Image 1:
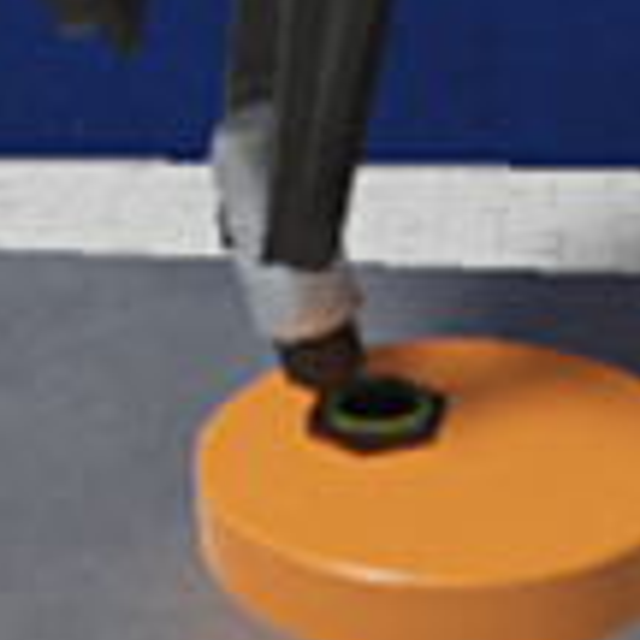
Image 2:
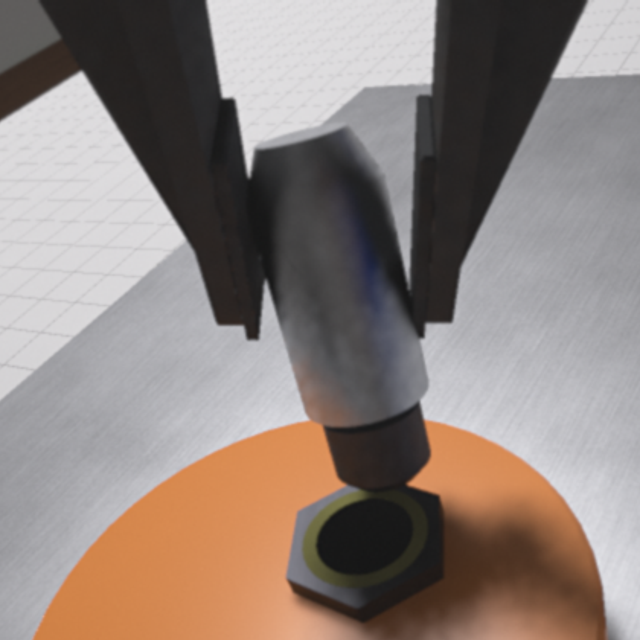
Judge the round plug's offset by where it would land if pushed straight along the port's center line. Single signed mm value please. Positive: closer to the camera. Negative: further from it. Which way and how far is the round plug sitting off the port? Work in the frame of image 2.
-6
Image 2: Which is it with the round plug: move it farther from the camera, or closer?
Move it closer to the camera, 6 mm.
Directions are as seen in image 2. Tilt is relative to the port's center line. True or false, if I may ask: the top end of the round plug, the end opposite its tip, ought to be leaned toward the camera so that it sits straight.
True
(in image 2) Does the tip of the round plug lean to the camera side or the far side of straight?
It leans to the camera side, by 13.4°.
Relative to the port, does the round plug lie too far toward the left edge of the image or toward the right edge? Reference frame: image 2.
It lies too far toward the right edge.
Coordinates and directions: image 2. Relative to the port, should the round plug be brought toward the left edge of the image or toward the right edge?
It should be brought toward the left edge.
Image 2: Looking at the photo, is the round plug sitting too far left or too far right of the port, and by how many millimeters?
Too far right, 6 mm
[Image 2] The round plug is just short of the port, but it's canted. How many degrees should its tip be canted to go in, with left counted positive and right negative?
-3.2°
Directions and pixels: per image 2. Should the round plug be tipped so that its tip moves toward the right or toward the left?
Its tip should move toward the right.
